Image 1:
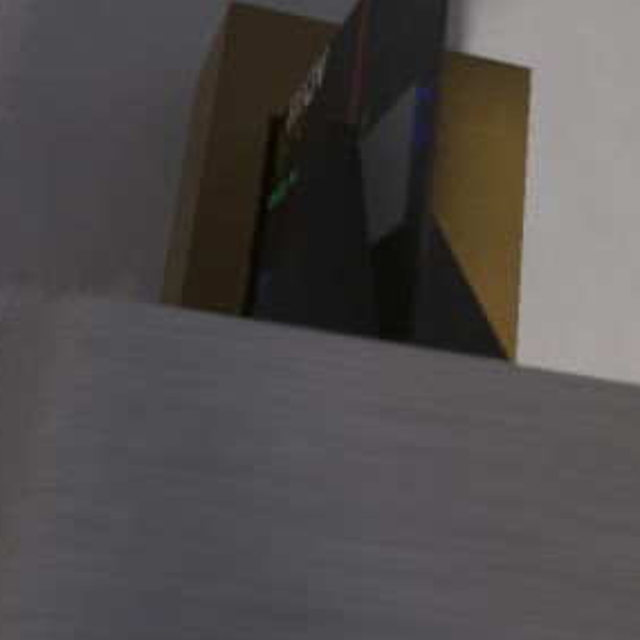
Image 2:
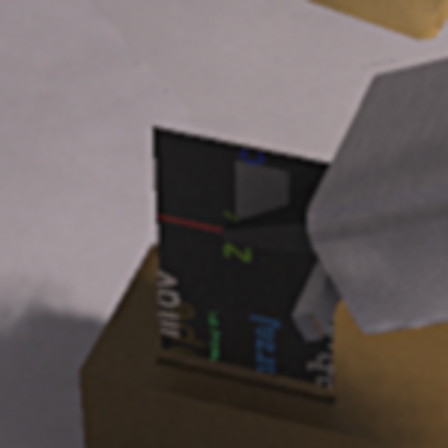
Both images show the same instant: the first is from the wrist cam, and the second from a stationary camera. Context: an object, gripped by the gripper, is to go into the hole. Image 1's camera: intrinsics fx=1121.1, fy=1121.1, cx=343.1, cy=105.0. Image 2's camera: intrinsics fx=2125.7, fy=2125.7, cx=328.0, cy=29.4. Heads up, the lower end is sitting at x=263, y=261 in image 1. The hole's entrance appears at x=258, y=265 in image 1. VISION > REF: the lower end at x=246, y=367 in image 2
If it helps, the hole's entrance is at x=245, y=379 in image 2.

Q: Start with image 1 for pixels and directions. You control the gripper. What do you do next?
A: It's lined up and straight, so slide it straight in.
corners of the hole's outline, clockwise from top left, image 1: x=271, y=114, x=288, y=117, x=243, y=432, x=225, y=430
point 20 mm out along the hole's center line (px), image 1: x=283, y=238
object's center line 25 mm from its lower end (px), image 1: x=298, y=226
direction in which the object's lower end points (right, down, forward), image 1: [-0.27, 0.34, 0.90]
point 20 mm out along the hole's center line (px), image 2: x=244, y=331
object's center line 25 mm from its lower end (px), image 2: x=245, y=306
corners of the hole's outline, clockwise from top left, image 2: x=159, y=355, x=335, y=396, x=332, y=403, x=156, y=362
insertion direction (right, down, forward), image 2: [-0.01, 0.81, 0.58]
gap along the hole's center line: 5 mm
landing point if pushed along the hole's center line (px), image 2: x=246, y=379
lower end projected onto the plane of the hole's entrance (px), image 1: x=257, y=267
